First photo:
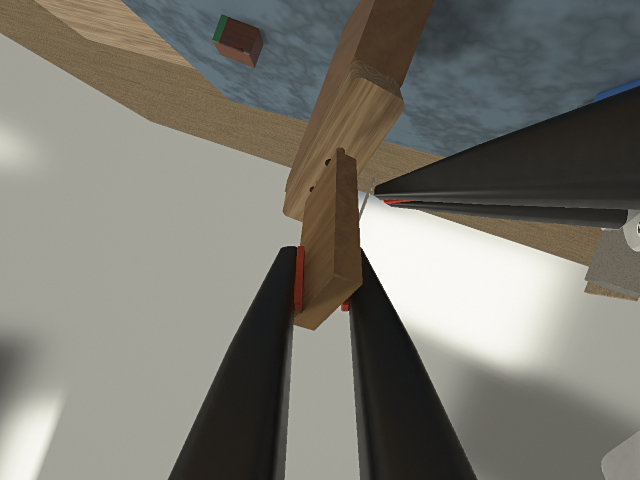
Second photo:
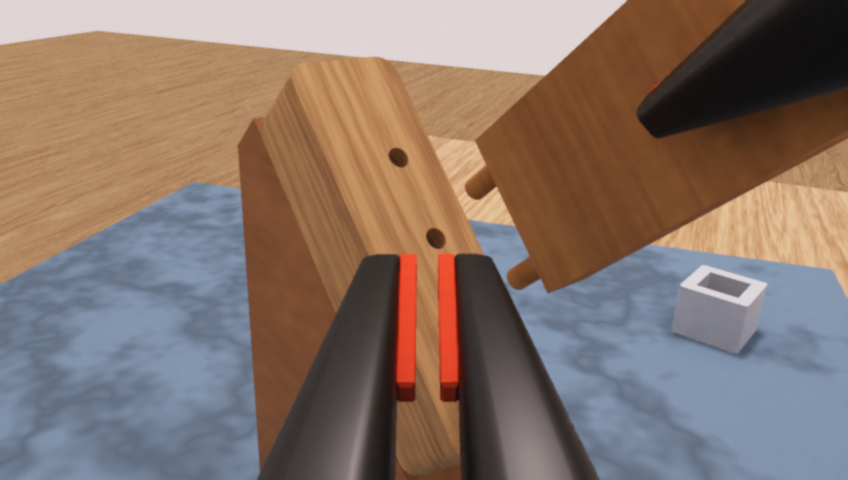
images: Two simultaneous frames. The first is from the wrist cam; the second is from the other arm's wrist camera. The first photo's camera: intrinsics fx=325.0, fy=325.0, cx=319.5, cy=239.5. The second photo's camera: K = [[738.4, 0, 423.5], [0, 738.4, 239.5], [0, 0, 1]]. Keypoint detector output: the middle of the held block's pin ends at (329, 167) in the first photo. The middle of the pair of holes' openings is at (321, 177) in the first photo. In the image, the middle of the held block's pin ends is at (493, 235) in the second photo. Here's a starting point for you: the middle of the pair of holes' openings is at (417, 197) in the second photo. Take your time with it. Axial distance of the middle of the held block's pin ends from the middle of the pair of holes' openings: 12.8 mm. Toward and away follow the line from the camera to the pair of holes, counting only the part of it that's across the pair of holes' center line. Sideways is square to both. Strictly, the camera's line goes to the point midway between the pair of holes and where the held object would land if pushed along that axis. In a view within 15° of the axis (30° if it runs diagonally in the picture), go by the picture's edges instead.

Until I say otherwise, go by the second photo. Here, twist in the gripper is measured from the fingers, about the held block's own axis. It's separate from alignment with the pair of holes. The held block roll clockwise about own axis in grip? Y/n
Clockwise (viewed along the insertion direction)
Yes
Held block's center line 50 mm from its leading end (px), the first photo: (325, 253)
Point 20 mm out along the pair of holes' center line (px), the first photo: (319, 202)
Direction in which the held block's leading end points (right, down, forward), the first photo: [0.05, -0.72, 0.69]
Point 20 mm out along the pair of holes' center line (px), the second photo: (471, 147)
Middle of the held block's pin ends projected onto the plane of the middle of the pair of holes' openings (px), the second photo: (456, 261)
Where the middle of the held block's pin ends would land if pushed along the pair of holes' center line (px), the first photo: (330, 151)
